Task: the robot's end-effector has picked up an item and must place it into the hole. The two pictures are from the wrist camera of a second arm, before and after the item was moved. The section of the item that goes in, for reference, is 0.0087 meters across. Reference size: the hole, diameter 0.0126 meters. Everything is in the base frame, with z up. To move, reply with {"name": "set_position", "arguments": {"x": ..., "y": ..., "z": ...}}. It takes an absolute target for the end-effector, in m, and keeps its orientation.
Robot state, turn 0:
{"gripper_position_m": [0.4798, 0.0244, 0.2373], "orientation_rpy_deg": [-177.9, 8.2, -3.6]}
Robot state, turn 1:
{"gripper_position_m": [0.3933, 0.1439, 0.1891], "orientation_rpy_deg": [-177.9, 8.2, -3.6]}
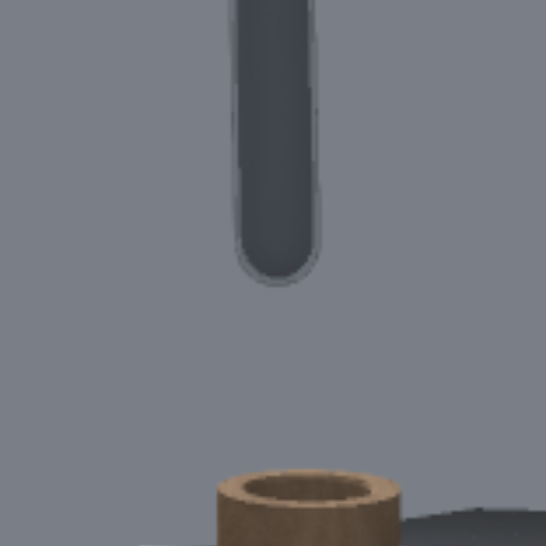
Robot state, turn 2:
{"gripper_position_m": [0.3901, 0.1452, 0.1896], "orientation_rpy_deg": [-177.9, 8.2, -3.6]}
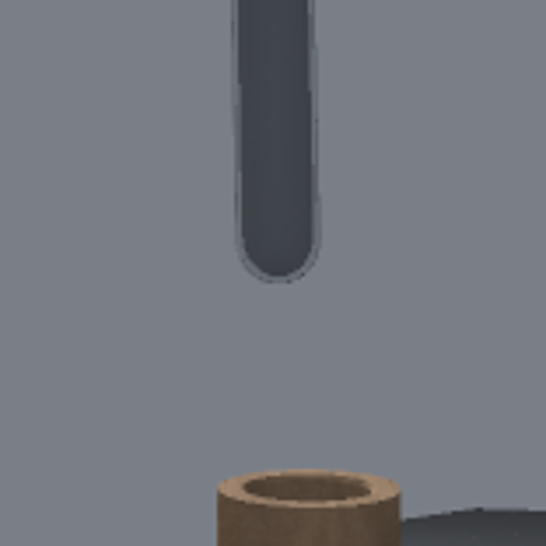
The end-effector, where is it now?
[0.3901, 0.1452, 0.1896]
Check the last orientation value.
[-177.9, 8.2, -3.6]
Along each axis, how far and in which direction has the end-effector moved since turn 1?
[-0.0032, 0.0013, 0.0005]
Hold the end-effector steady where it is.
{"name": "set_position", "arguments": {"x": 0.3901, "y": 0.1452, "z": 0.1896}}
